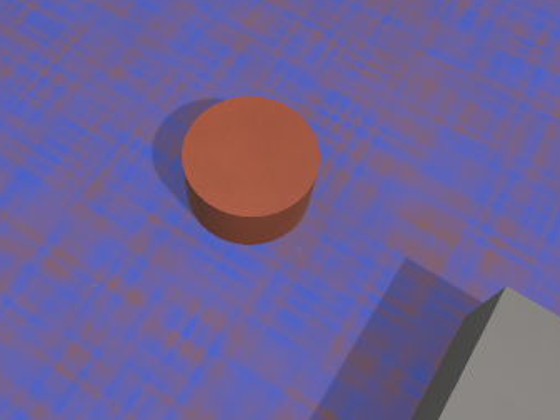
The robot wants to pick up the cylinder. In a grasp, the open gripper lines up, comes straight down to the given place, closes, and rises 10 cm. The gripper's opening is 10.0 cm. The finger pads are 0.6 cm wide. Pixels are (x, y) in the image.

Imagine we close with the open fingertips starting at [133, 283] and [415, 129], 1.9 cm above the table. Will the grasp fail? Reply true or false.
true
